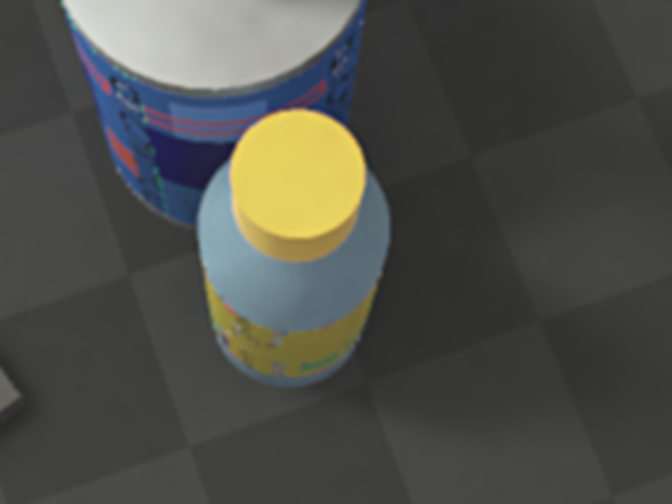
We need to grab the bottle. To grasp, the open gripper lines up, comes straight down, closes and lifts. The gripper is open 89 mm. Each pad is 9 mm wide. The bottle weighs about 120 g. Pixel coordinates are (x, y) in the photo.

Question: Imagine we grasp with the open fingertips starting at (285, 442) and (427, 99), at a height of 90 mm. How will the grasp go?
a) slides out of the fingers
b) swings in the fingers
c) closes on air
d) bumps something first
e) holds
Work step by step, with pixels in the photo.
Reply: Way in: clear.
The fingers overlap it by 33 mm from their tips.
They meet a corner or a slope.
That's too steep for friction to hold.
Answer: a
